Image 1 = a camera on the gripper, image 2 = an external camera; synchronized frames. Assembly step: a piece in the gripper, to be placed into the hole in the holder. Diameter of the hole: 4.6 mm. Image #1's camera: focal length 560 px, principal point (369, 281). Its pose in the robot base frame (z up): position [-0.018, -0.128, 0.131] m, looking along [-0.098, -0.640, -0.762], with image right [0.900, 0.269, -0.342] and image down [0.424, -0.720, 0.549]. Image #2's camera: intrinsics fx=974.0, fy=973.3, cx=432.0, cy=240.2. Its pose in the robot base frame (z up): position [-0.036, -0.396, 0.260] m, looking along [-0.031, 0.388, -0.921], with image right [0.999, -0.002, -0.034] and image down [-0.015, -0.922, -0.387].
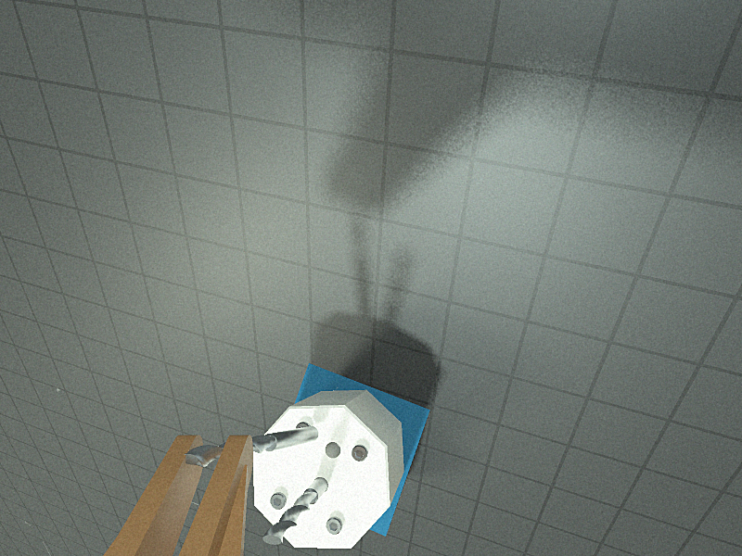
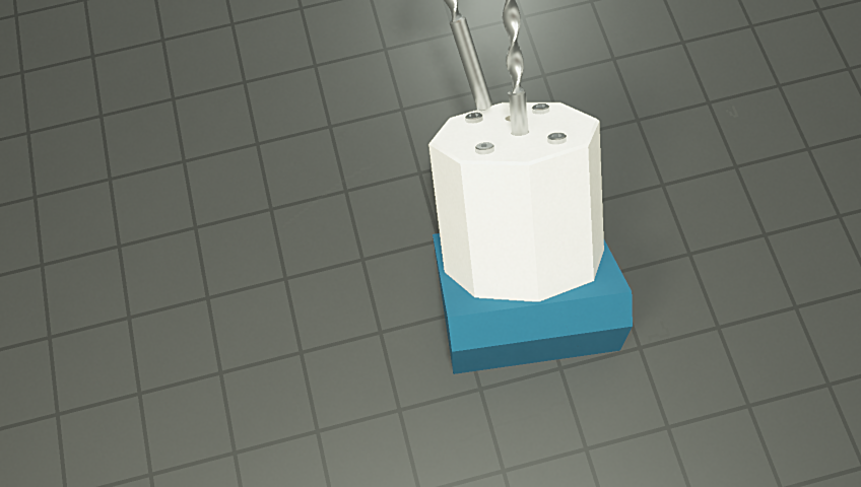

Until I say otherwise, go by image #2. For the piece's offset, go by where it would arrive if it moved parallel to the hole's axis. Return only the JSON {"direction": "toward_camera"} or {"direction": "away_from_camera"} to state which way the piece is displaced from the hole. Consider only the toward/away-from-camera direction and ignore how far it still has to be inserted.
{"direction": "away_from_camera"}

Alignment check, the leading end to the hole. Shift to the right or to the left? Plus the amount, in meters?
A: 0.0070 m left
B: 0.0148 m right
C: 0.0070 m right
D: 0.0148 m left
C
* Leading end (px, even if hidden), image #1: (312, 433)
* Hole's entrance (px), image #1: (332, 450)
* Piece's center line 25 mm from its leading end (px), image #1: (267, 443)
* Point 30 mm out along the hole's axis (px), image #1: (303, 478)
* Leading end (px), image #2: (485, 107)
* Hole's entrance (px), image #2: (513, 117)
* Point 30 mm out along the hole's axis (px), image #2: (504, 3)
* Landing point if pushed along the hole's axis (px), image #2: (486, 117)
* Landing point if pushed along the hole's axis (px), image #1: (314, 431)
